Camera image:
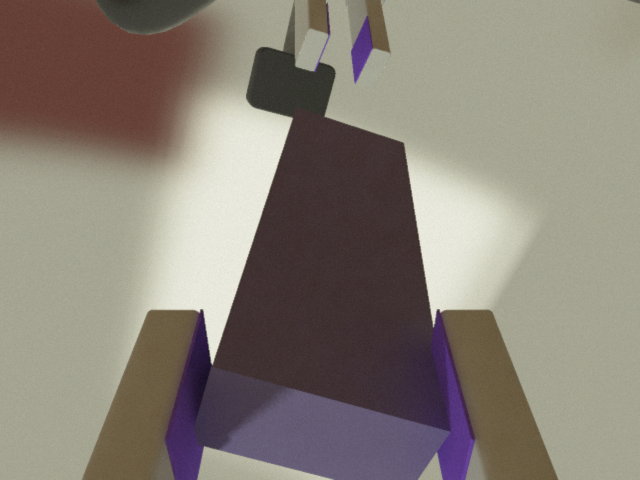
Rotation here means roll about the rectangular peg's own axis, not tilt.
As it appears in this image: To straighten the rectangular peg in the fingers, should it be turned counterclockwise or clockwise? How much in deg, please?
Counterclockwise, 17.4°

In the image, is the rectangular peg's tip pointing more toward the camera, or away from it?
Away
